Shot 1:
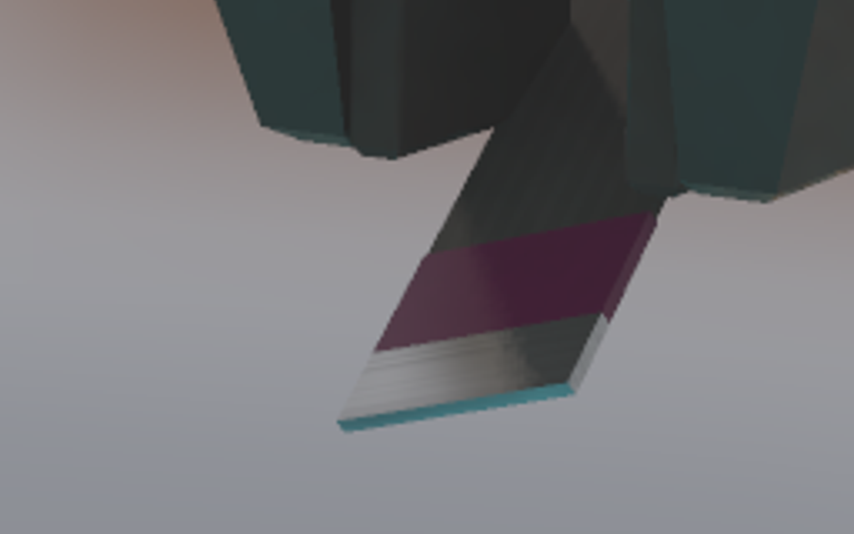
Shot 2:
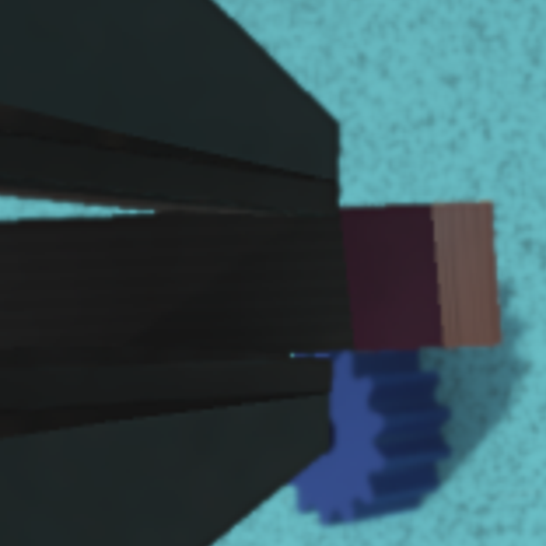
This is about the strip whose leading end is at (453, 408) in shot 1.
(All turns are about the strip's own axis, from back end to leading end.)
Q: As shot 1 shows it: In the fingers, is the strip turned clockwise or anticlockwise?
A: anticlockwise
